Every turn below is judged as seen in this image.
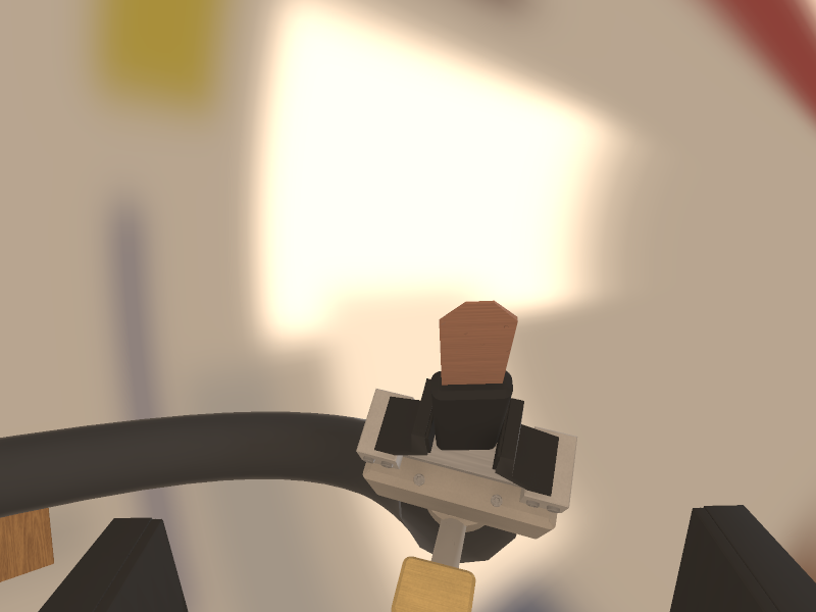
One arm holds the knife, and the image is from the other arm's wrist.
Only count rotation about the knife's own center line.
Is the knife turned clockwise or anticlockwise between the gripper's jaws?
anticlockwise
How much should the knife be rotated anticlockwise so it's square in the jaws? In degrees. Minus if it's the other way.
-15
